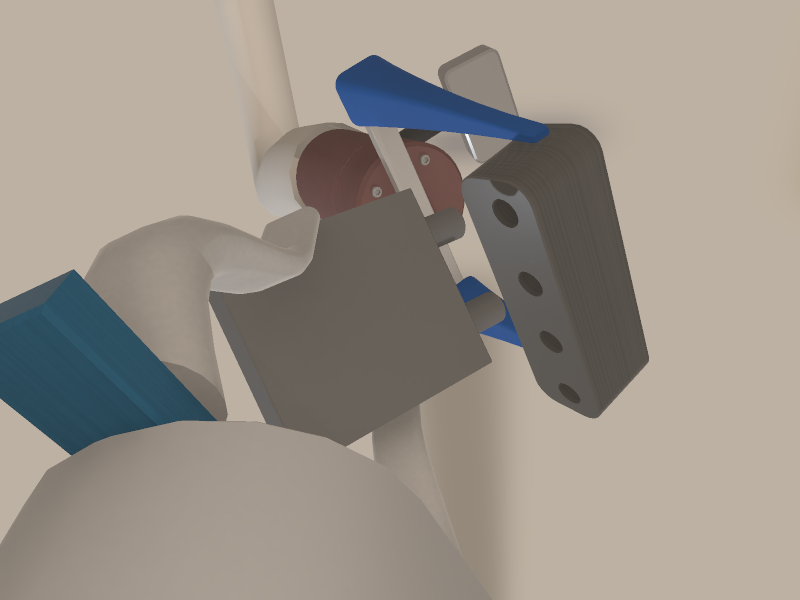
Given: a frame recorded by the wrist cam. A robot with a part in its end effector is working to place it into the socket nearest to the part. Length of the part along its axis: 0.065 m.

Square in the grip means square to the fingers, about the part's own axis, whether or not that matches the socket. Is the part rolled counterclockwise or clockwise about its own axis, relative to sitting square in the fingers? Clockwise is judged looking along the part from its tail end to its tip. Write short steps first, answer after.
Across its tip, its midline runs from [449, 208] to [502, 320]
Square in the fingers, that would run from [468, 204] to [483, 318]
So it's rolled about 29° counterclockwise
=> counterclockwise

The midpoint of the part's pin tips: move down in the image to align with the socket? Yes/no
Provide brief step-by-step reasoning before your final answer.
Tip at [475, 264], socket at [518, 250]
Gap along the axis ≈ 14.0 mm
Pushed straight in, it lands at [511, 233]
Its miss has a component of 17.3 px up in the image
Scale that way ≈ 3.63 px/mm
Offset = 17.3 / 3.63 = 4.8 mm
=> yes

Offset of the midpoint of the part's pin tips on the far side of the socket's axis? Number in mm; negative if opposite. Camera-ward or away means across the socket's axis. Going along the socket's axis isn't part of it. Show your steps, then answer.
Tip at [475, 264], socket at [518, 250]
Gap along the axis ≈ 14.0 mm
Pushed straight in, it lands at [511, 233]
Its miss has a component of 5.9 px closer to the camera
Scale that way ≈ 1.93 px/mm
Offset = 5.9 / 1.93 = 3.1 mm
=> -3.1

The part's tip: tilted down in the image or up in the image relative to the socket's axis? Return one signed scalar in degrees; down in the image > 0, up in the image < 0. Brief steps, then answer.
Tip at [475, 264]
50 mm back along its center line: [309, 340]
If it were straight, that would be at [332, 388]
The difference has a component of 48.2 px up in the image
At about 4.31 px/mm, that's 48.2 / 4.31 = 11.2 mm
Its tail end leans asin(11.2 / 50) = 13° that way, so its tip points down in the image
=> 13

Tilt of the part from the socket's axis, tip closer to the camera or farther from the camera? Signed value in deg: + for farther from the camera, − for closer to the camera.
10

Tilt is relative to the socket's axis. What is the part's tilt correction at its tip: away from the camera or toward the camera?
The tip needs 10° toward the camera.

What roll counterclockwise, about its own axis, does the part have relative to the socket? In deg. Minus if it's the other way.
29

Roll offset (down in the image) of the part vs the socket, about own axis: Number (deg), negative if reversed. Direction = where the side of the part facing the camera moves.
-29
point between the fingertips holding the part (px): [349, 310]
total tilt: 16 deg
